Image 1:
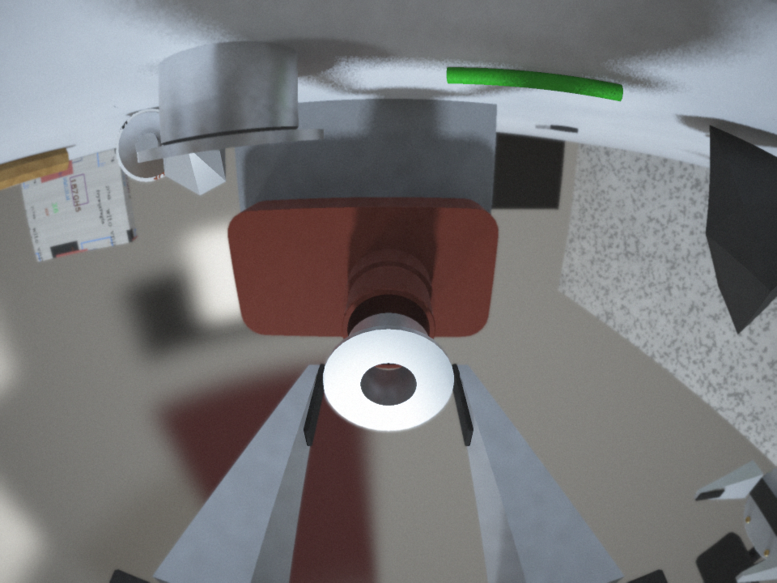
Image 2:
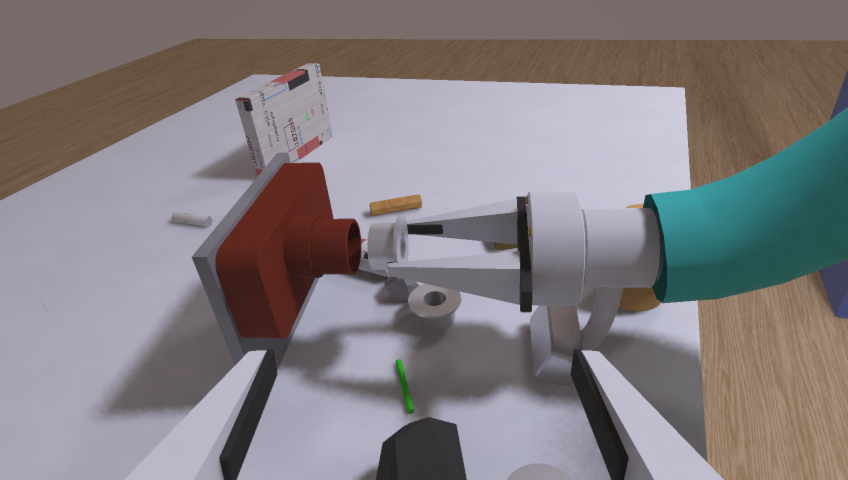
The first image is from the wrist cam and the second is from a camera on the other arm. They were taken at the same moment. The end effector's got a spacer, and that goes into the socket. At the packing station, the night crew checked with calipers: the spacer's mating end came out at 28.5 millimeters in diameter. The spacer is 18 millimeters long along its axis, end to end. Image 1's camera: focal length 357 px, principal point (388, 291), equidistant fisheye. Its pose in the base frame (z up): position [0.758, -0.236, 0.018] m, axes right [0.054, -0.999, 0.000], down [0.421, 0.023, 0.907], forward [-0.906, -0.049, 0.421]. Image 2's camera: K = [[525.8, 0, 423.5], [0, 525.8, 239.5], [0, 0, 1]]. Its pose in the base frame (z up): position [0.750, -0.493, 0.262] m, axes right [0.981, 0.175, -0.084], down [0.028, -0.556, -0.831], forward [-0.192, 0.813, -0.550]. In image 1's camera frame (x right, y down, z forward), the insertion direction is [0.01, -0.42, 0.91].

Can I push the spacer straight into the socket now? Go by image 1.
Yes. It's lined up and straight, so push it straight in.
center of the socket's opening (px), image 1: (388, 331)
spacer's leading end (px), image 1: (388, 350)
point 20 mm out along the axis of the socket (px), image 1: (388, 364)
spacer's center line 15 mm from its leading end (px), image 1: (388, 378)
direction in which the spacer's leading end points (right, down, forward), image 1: [0.00, -0.42, 0.91]
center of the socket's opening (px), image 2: (354, 246)
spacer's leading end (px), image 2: (373, 246)
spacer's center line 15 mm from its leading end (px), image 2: (397, 246)
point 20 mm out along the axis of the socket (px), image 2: (386, 246)
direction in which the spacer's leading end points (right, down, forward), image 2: [-0.99, 0.00, 0.15]
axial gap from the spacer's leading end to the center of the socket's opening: 1.19 cm
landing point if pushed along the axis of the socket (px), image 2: (354, 246)
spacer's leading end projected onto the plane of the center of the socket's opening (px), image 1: (388, 331)
